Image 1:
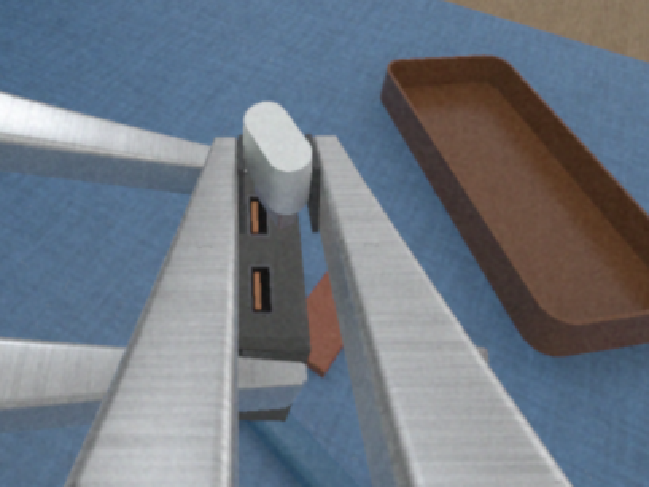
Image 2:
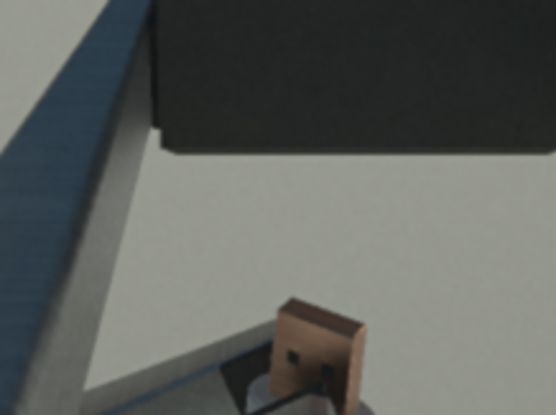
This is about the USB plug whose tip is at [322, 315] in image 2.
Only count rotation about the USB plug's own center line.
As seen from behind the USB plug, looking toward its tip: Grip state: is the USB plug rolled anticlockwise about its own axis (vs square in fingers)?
yes

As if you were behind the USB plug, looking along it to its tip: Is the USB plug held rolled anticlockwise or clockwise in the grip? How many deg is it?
anticlockwise, 28°

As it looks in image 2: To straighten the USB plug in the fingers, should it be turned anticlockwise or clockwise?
anticlockwise

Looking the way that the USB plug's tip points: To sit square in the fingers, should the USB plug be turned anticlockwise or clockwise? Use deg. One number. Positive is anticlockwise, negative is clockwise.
-28
